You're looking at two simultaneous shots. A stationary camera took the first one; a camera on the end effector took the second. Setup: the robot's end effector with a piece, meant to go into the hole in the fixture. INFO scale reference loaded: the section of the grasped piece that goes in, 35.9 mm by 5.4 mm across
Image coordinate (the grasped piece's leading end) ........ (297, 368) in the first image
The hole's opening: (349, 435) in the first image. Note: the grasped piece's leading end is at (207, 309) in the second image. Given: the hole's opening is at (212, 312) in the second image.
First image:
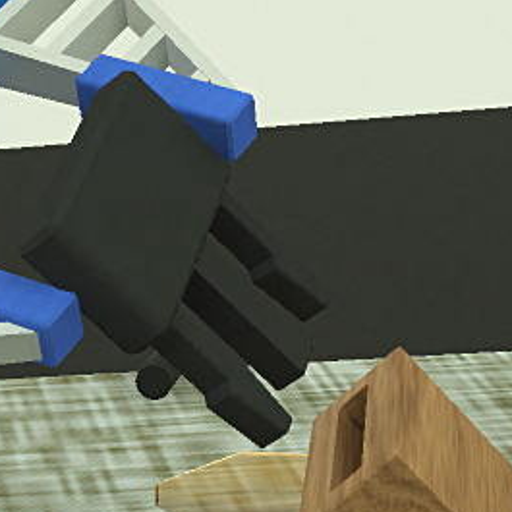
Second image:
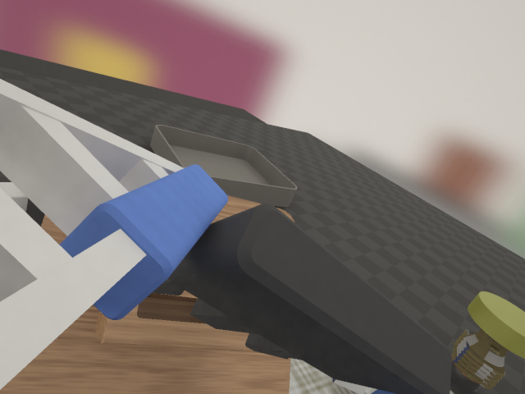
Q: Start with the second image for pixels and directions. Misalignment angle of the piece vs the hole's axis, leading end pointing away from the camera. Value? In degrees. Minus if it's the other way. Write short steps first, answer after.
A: Leading end at (207, 309)
30 mm back along its center line: (297, 313)
If it were straight, that would be at (270, 309)
The difference has a component of 29.0 px farther from the camera
At about 5.77 px/mm, that's 29.0 / 5.77 = 5.0 mm
Its back end leans asin(5.0 / 30) = 10° that way, so its leading end points closer to the camera
So: -10

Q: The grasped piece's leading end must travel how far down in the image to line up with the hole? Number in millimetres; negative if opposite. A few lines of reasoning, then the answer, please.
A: Leading end at (207, 309), hole at (212, 312)
Gap along the axis ≈ 11.0 mm
Pushed straight in, it lands at (193, 309)
Its miss has a component of 2.0 px up in the image
Scale that way ≈ 4.17 px/mm
Offset = 2.0 / 4.17 = 0.5 mm
So: 0.5

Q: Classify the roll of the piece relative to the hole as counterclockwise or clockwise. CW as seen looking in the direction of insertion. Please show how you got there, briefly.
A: Across its leading end, its midline runs from (201, 321) to (212, 298)
Matched to the hole, that would run from (205, 322) to (208, 297)
So it's rolled about 20° clockwise
So: Clockwise

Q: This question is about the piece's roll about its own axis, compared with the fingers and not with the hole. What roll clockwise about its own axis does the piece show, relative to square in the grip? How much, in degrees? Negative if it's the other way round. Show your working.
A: Across its leading end, its midline runs from (201, 321) to (212, 298)
Square in the fingers, that would run from (199, 319) to (214, 300)
So it's rolled about 16° counterclockwise
So: -16

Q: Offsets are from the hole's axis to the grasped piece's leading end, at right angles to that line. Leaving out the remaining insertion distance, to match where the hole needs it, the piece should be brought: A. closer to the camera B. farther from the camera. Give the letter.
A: B

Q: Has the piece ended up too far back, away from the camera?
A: No

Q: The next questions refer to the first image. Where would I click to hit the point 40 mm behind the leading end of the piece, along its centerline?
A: (92, 172)

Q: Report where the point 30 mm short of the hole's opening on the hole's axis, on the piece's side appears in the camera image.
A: (200, 280)

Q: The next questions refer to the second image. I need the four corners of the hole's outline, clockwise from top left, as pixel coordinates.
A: (141, 291), (274, 307), (273, 329), (135, 317)

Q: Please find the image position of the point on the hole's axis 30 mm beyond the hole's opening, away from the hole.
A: (265, 312)

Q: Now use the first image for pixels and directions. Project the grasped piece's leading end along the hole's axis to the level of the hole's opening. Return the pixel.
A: (351, 424)

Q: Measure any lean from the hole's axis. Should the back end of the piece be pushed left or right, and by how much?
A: Right, 2°

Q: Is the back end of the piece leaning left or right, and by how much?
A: Left, 2°
